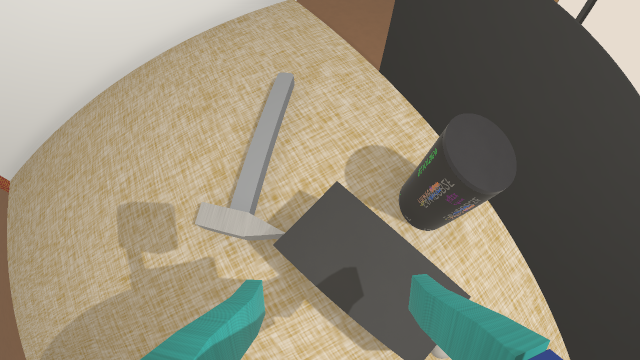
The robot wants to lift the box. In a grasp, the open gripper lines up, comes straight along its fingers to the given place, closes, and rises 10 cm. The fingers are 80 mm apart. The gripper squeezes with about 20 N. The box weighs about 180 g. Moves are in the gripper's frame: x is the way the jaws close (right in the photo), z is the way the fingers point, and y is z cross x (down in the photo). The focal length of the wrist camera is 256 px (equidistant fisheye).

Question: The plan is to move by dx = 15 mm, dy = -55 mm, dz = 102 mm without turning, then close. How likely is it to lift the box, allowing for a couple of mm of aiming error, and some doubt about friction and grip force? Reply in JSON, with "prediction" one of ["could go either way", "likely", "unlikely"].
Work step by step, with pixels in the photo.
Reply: Open fingertips: (301, 185) and (390, 183)
Their height above the table: 51 mm
Way in: clear.
The fingers overlap it by 22 mm from their tips.
They meet a corner or a slope.
That's too steep for friction to hold.
Answer: {"prediction": "unlikely"}

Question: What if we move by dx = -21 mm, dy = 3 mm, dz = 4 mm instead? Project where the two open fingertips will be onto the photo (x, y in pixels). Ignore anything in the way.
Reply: (230, 295) and (371, 296)

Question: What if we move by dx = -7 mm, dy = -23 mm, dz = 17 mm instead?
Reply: (255, 248) and (392, 246)
